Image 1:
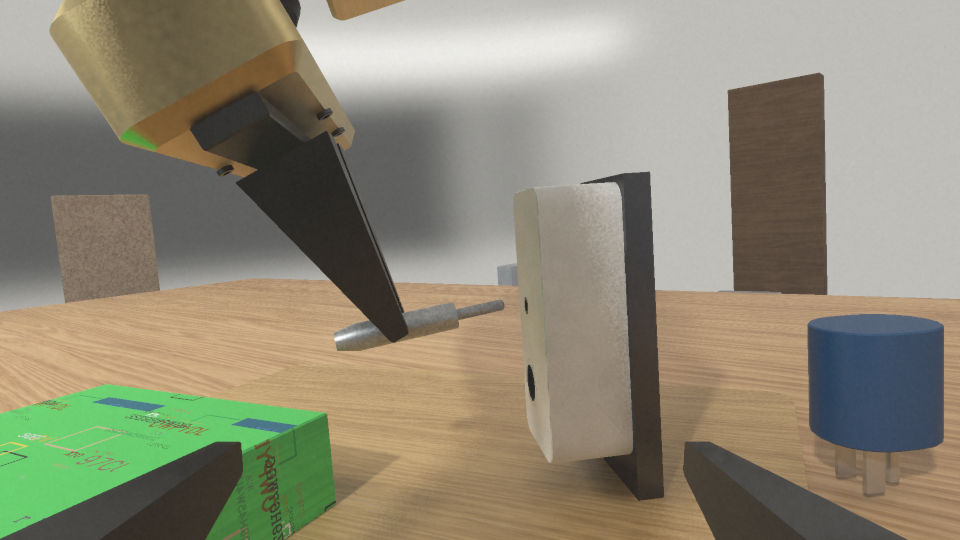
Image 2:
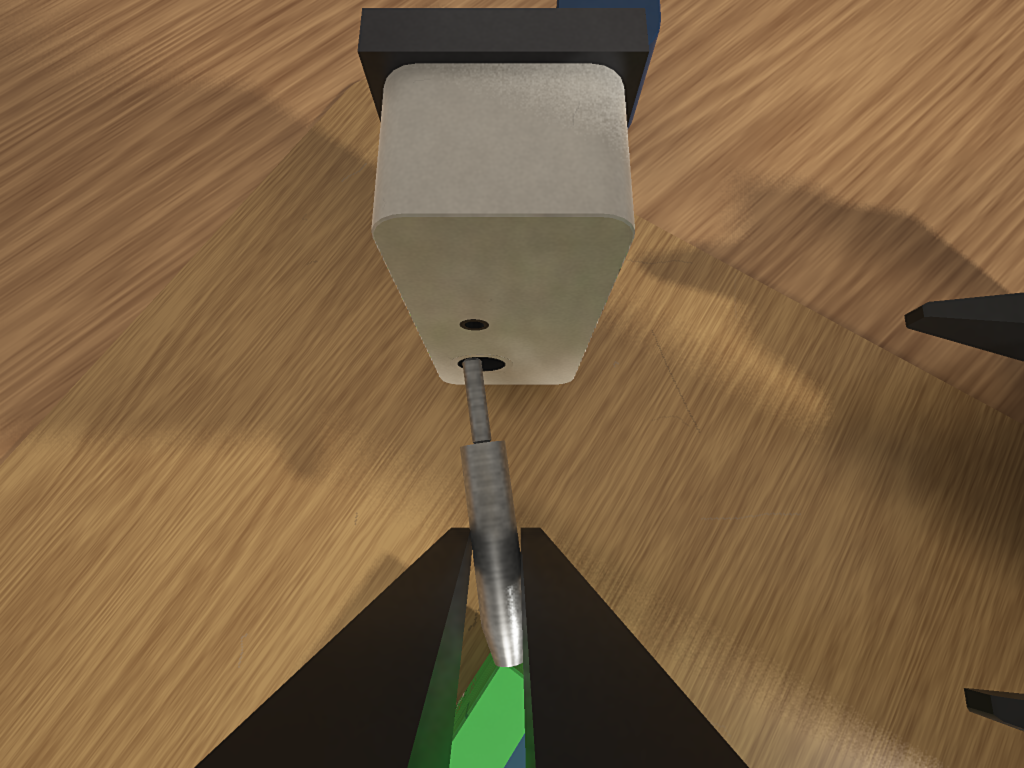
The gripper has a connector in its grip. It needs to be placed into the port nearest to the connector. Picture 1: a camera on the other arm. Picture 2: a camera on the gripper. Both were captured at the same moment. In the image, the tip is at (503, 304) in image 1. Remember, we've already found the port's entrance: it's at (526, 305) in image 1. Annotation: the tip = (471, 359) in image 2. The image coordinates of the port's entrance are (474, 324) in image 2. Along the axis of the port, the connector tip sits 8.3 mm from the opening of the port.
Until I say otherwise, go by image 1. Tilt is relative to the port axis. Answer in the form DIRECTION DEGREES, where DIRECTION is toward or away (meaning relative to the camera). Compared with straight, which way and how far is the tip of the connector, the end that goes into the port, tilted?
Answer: away 7
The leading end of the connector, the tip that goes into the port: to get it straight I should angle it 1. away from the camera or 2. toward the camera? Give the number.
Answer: 2
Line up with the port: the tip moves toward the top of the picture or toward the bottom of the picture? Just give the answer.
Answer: Down
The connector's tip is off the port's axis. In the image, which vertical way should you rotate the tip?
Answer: Down
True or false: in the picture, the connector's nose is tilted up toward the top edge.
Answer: True
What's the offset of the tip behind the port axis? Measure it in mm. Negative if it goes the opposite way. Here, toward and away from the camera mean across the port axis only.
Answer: 0.2
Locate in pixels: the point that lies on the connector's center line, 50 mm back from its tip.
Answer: (364, 335)
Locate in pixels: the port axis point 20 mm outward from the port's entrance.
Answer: (471, 310)
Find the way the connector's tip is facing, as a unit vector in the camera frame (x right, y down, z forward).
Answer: [0.95, -0.20, 0.24]
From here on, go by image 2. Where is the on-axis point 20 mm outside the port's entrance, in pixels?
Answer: (472, 414)
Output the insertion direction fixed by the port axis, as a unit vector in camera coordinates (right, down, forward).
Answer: [0.00, -0.96, 0.28]
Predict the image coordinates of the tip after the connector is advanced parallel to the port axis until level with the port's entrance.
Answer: (472, 322)
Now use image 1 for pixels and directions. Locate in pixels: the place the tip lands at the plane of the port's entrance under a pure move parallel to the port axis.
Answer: (525, 302)
